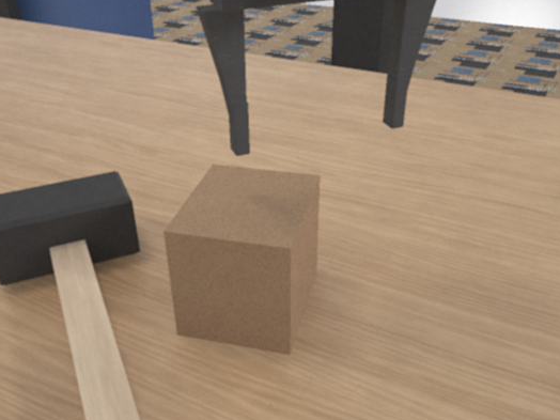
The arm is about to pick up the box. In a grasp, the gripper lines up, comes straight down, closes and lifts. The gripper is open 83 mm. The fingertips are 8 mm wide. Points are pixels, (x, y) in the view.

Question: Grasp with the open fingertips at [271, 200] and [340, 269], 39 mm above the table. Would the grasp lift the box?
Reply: No
